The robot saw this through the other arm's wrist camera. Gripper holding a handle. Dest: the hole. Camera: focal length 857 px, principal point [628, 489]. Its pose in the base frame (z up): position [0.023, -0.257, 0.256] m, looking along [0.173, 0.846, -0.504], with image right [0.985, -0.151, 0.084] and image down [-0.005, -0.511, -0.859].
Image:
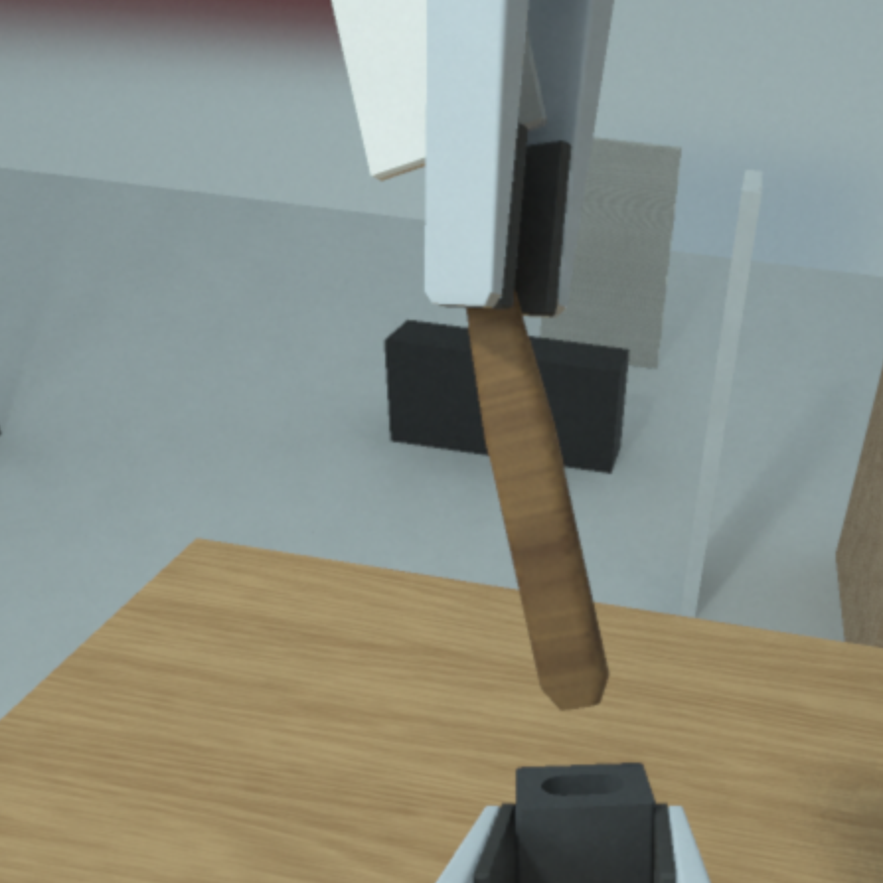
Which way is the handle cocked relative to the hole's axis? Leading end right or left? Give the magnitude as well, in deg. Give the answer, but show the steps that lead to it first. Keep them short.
Leading end at [580, 705]
50 mm back along its center line: [512, 399]
If it were straight, that would be at [582, 390]
The difference has a component of 70.8 px left
At about 6.41 px/mm, that's 70.8 / 6.41 = 11.0 mm
Its tail end leans asin(11.0 / 50) = 13° that way, so its leading end points right
Answer: right, 13 deg
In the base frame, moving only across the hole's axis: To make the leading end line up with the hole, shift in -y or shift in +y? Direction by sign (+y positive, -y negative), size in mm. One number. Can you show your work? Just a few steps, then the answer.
Move right ≈ 0.5 mm, along [0.99, -0.11, 0.05]
Move away from the camera ≈ -0.7 mm, along [0.12, 0.90, -0.42]
y: 0.5 × -0.11 + -0.7 × 0.9 = -0.7 mm
Answer: -0.7
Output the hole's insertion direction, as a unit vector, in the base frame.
[0.00, -0.42, -0.91]
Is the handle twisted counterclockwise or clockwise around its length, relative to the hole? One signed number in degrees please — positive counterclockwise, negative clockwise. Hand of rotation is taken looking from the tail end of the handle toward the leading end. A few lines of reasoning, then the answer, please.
Across its leading end, its midline runs from [560, 708] to [600, 702]
Matched to the hole, that would run from [558, 710] to [601, 700]
So it's rolled about 21° clockwise
Answer: -21
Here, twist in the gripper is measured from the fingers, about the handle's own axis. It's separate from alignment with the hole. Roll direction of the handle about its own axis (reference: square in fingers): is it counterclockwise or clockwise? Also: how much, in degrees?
counterclockwise, 26 deg
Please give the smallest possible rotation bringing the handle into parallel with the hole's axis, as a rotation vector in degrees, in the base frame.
[7, 11, -5]
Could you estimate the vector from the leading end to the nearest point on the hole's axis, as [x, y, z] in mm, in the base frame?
[0.5, -0.7, 0.3]
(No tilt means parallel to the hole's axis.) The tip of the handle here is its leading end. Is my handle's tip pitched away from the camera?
No.
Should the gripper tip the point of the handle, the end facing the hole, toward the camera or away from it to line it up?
Away from it
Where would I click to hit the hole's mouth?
[583, 784]
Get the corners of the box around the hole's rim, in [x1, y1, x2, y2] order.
[541, 774, 624, 795]
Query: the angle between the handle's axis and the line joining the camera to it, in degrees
76 deg
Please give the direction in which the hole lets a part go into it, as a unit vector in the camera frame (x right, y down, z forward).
[-0.01, 1.00, 0.10]
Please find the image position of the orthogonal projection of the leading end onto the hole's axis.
[583, 707]
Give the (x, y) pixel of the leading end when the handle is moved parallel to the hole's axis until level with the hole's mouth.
[579, 782]
